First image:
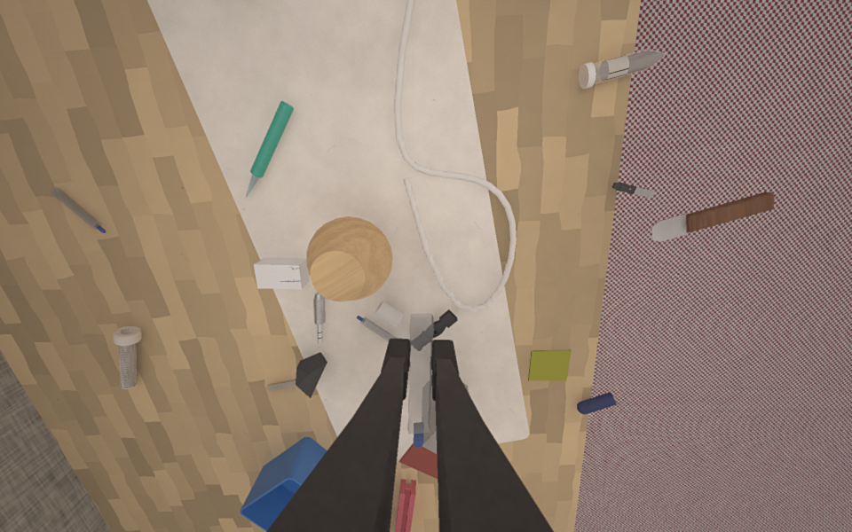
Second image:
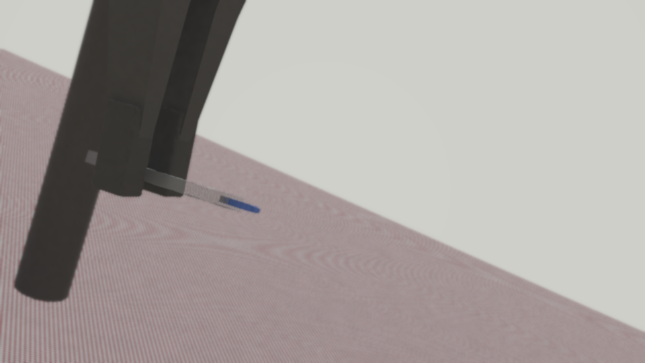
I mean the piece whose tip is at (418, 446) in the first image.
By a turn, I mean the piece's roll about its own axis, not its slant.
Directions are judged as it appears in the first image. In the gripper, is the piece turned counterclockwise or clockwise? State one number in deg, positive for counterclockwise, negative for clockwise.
+10

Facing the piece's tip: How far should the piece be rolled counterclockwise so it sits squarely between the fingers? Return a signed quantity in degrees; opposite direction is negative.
+10
